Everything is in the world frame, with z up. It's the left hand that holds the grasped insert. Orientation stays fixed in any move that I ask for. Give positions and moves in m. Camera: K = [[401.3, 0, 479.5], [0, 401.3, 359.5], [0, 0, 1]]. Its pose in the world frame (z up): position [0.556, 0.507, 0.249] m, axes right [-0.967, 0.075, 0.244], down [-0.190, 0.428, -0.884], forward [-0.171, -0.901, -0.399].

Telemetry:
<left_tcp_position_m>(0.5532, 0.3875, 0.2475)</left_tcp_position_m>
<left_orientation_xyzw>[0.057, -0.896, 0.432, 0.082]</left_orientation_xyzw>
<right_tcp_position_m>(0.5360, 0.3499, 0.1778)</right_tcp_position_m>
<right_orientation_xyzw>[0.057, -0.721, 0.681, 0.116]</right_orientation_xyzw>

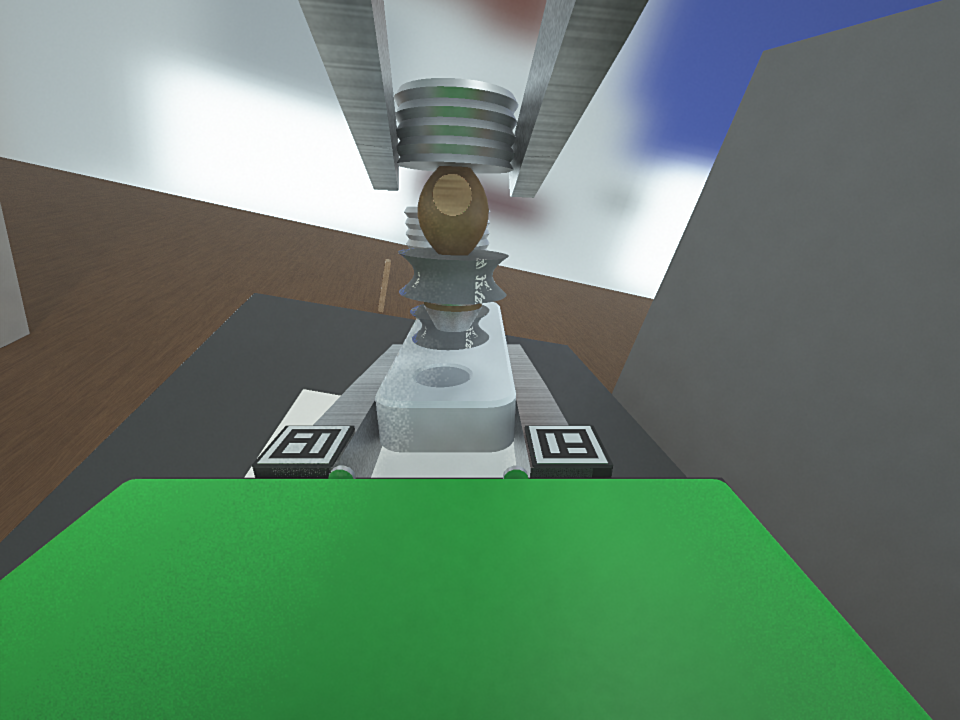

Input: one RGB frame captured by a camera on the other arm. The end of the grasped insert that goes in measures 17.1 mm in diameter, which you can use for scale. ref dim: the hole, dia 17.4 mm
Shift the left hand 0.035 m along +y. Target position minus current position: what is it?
(0.0000, 0.0350, 0.0000)
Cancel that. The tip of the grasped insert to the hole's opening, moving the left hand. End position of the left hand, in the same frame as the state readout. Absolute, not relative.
(0.5528, 0.3878, 0.2313)
